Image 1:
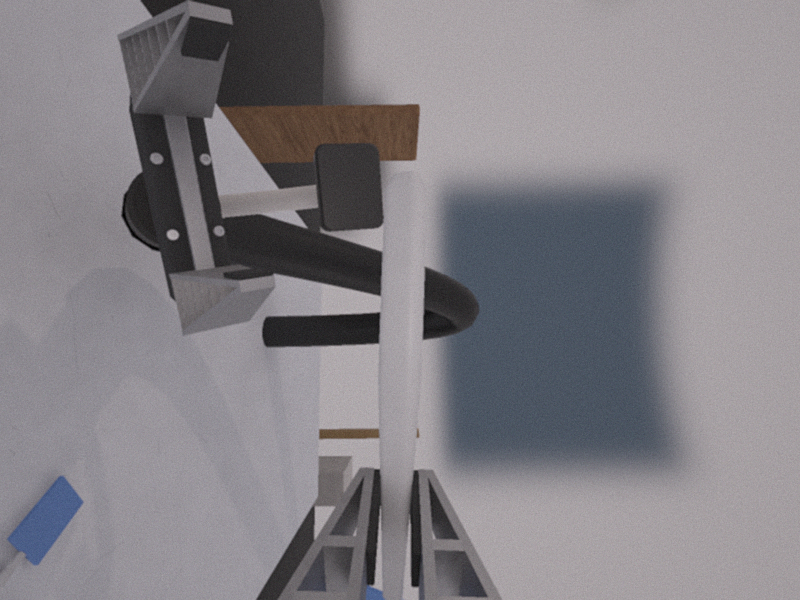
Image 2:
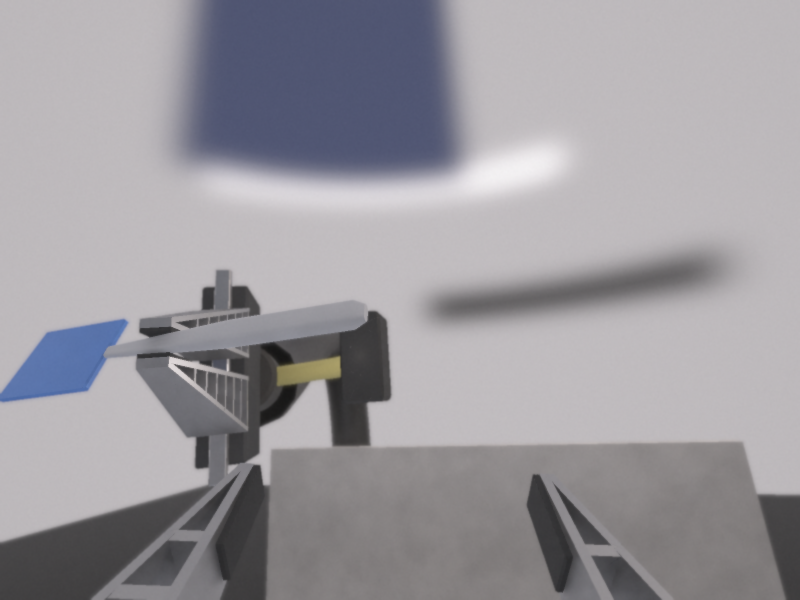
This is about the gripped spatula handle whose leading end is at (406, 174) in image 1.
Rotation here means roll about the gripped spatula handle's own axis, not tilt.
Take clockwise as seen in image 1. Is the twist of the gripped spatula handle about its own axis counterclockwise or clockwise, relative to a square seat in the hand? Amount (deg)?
26° counterclockwise
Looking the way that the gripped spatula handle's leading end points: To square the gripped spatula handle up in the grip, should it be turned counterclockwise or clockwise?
clockwise
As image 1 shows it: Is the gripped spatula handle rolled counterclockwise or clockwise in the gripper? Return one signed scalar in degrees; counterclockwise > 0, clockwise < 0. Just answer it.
26
